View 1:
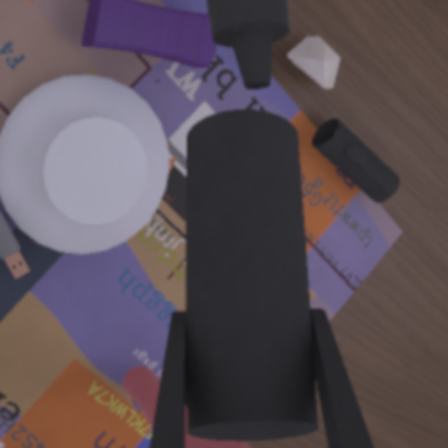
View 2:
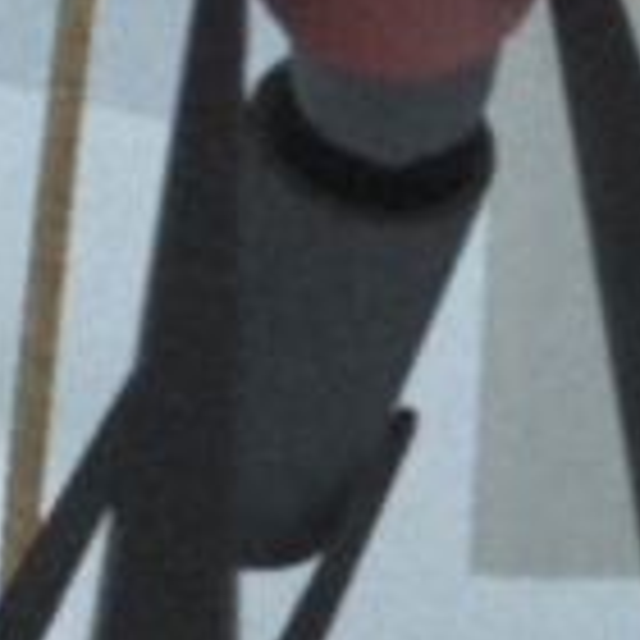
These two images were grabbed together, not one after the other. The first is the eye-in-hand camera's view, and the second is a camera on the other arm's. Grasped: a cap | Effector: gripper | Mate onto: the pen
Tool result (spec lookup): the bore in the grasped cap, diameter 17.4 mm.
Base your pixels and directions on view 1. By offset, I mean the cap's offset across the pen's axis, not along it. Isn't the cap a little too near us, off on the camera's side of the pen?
No
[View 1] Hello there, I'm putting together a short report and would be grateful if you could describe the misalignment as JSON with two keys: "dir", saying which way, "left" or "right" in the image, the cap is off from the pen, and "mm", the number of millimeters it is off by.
{"dir": "left", "mm": 3.9}
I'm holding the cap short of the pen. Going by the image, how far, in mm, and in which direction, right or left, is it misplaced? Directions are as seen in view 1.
3.9 mm, left
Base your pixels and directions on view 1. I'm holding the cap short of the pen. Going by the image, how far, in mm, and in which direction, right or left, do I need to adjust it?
3.9 mm, right
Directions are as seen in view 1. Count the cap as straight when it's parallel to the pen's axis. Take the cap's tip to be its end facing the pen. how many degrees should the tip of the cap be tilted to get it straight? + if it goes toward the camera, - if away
+18°
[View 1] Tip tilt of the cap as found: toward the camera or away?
As found, the tip is tilted 18° away from the camera.
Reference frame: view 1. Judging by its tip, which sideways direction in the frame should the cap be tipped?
Left
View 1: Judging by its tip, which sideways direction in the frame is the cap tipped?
Right
